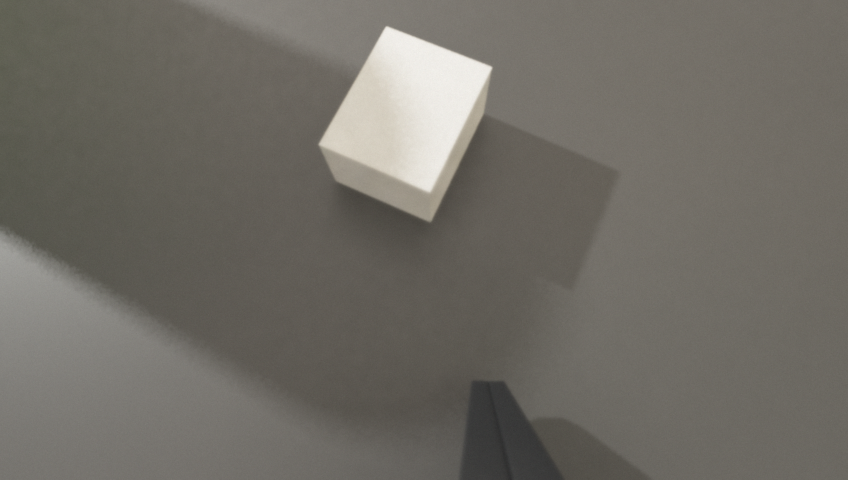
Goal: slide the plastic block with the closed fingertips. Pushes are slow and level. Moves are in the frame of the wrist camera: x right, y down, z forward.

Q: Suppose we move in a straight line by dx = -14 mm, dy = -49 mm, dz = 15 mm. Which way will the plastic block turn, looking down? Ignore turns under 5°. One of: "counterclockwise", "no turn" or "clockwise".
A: no turn

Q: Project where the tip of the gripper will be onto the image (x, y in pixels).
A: (413, 144)

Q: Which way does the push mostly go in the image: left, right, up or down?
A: up

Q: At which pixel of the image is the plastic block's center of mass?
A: (409, 127)

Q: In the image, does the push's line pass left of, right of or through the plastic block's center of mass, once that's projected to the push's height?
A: Through it

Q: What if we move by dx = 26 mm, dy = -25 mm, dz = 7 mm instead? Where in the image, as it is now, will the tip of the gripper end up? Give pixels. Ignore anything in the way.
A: (608, 257)
